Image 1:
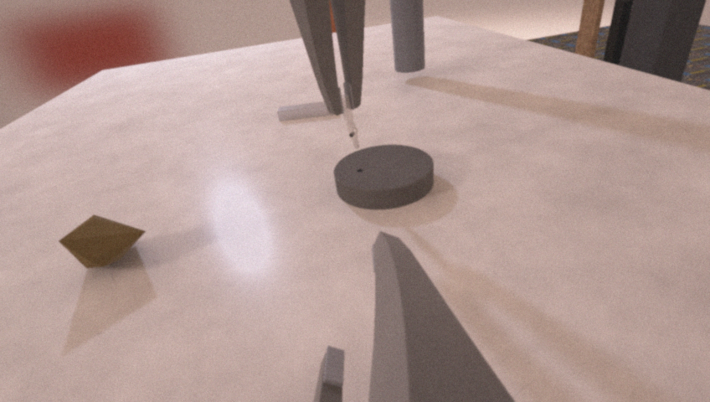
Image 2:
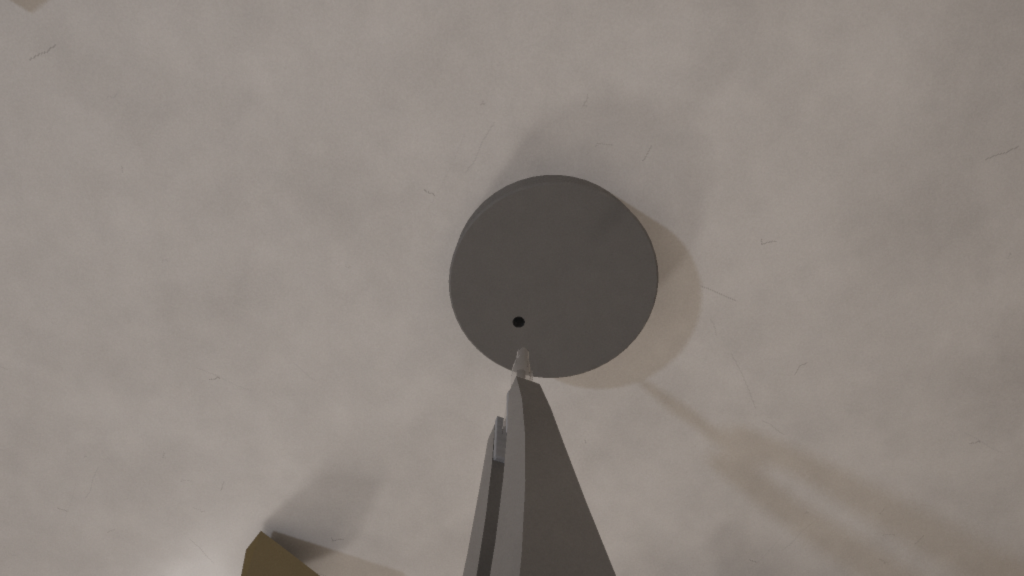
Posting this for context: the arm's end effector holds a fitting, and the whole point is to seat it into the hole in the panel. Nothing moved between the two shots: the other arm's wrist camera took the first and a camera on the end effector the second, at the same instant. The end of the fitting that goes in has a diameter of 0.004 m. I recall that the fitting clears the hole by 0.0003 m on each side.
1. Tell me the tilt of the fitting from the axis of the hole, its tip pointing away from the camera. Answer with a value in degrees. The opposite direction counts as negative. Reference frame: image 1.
2.8
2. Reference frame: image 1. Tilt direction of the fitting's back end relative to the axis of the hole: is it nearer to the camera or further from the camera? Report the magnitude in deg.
nearer, 2.8°
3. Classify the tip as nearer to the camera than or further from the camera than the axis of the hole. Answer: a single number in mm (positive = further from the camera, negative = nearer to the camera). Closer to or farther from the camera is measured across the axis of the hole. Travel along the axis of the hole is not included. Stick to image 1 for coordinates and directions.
-2
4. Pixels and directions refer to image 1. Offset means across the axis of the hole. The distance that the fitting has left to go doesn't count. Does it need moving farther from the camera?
Yes.
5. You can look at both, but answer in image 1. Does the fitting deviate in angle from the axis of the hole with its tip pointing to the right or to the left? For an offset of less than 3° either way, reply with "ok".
right
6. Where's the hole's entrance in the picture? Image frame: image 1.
(359, 170)
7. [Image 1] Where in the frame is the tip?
(357, 147)
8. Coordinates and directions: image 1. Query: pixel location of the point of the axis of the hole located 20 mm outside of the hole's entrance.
(356, 145)
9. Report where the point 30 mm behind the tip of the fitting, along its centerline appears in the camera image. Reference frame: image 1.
(346, 108)
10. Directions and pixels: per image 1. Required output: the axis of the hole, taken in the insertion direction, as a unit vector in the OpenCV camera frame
[0.12, 0.84, 0.53]
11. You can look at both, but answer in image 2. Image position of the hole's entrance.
(518, 322)
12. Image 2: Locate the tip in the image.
(523, 350)
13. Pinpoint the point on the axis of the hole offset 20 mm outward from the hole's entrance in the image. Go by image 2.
(519, 347)
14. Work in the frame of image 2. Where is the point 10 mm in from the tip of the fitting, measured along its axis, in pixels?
(521, 369)
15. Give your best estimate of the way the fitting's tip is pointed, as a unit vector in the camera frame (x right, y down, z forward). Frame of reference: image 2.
[0.08, -0.46, 0.89]
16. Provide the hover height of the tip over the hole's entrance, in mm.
19 mm
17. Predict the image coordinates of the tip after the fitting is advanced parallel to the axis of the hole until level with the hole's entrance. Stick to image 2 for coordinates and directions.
(522, 326)
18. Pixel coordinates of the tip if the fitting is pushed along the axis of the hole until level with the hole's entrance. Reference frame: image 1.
(360, 171)
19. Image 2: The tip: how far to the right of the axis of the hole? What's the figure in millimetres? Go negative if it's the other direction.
1
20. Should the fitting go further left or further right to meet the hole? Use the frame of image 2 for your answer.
left
